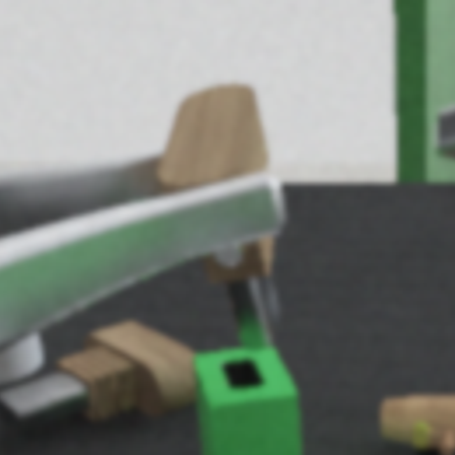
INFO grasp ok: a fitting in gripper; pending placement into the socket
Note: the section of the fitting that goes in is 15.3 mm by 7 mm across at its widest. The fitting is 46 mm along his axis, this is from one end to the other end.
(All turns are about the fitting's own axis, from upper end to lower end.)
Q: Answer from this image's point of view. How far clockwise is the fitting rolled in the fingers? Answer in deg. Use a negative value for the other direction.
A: +26

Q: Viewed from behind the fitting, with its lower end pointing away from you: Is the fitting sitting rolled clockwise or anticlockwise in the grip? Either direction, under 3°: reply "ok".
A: clockwise

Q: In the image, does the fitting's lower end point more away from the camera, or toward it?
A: away
